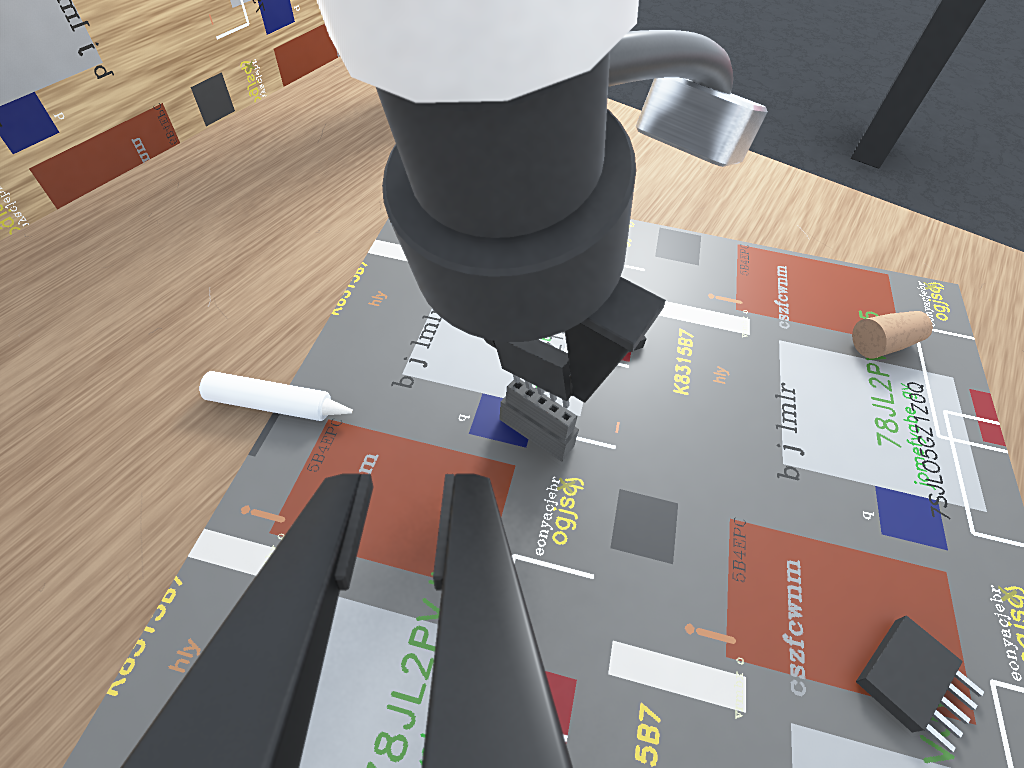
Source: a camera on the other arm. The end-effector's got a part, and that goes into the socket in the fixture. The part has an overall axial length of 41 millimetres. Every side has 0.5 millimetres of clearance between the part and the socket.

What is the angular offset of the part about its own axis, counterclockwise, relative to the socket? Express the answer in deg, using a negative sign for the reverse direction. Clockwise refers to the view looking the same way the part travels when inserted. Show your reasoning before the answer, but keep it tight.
Across its bottom, its midline runs from [515, 380] to [568, 407]
Matched to the socket, that would run from [516, 379] to [568, 407]
So it's rolled about 1° counterclockwise
Final answer: 1
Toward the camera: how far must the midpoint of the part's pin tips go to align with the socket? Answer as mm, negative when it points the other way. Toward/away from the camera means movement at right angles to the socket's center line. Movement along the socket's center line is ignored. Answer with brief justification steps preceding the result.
Bottom at [541, 393], socket at [541, 400]
Gap along the axis ≈ 4.0 mm
Pushed straight in, it lands at [540, 397]
Its miss has a component of 2.9 px away from the camera
Scale that way ≈ 1.52 px/mm
Offset = 2.9 / 1.52 = 1.9 mm
Final answer: 1.9
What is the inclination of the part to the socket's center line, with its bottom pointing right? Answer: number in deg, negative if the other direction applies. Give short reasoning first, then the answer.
Bottom at [541, 393]
30 mm back along its center line: [534, 359]
If it were straight, that would be at [547, 358]
The difference has a component of 12.3 px left
At about 2.03 px/mm, that's 12.3 / 2.03 = 6.1 mm
Its top leans asin(6.1 / 30) = 12° that way, so its bottom points right
Final answer: 12
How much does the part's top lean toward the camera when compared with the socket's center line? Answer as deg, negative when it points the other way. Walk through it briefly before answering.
Bottom at [541, 393]
30 mm back along its center line: [534, 359]
If it were straight, that would be at [547, 358]
The difference has a component of 1.8 px toward the camera
At about 1.58 px/mm, that's 1.8 / 1.58 = 1.1 mm
Its top leans asin(1.1 / 30) = 2° that way, so its bottom points away from the camera
Final answer: 2
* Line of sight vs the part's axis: 35°
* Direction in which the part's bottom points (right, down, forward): [0.15, 0.58, 0.80]
